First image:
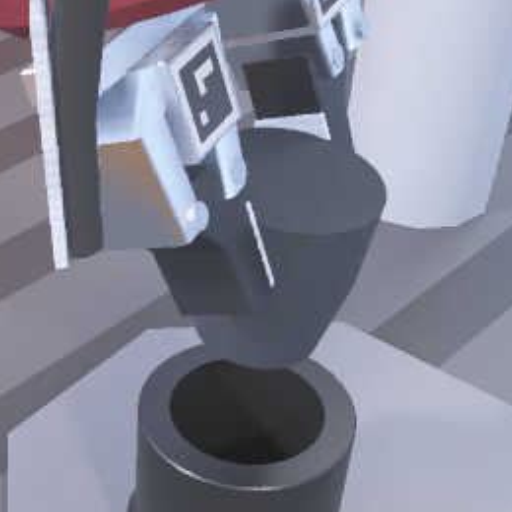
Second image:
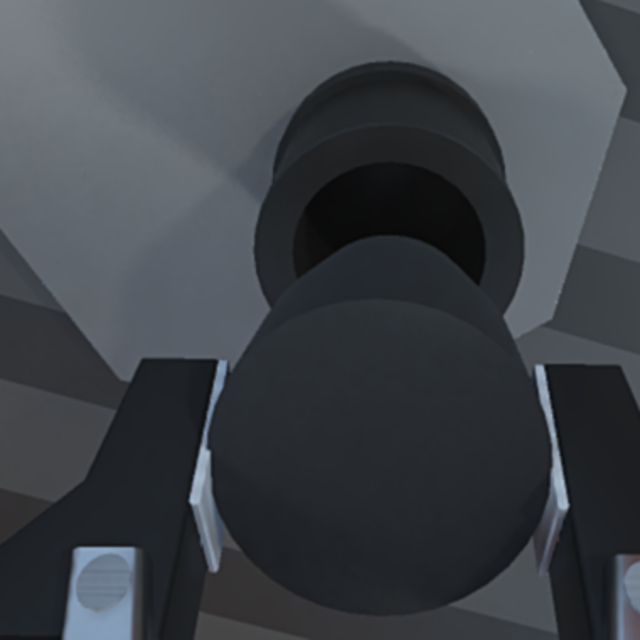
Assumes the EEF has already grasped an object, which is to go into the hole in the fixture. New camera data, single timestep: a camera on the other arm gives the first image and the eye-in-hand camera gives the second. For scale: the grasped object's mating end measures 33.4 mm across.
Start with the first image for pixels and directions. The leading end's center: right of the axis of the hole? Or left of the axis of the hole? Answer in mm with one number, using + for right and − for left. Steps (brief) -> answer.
Leading end at (255, 326), hole at (246, 408)
Gap along the axis ≈ 23.1 mm
Pushed straight in, it lands at (246, 408)
Its miss has a component of 0.8 px left
Scale that way ≈ 4.6 px/mm
Offset = 0.8 / 4.6 = 0.2 mm
=> -0.2
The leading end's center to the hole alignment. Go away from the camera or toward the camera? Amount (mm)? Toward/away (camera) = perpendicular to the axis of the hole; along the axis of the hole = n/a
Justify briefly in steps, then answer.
The first image: leading end at (255, 326), hole at (246, 408)
The second image: leading end at (389, 319), hole at (389, 254)
Let g be the gap along the axis, d the offset away from the first image's camera, and s the offset to the right in the first image
s ≈ -0.2 mm
In the first image it looks 16.9 mm out along the axis: 0.73 g + 0.68 d = 16.9
In the second image it looks 0.0 mm across the axis (right is positive): -0.95 d - 0.31 s = 0.0
Solving: g = 23.1 mm, d = 0.1 mm
=> toward, 0.1 mm
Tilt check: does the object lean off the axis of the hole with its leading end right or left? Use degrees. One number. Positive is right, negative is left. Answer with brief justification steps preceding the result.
Leading end at (255, 326)
30 mm back along its center line: (285, 205)
If it were straight, that would be at (270, 203)
The difference has a component of 15.5 px right
At about 5.35 px/mm, that's 15.5 / 5.35 = 2.9 mm
Its rear end leans asin(2.9 / 30) = 6° that way, so its leading end points left
=> -6
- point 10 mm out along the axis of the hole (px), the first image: (250, 374)
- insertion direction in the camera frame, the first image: [-0.02, 0.75, 0.66]
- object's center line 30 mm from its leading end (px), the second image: (380, 430)
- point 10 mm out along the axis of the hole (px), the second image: (389, 279)
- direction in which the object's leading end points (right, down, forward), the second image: [0.03, -0.17, 0.98]
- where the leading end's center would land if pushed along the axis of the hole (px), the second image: (389, 255)
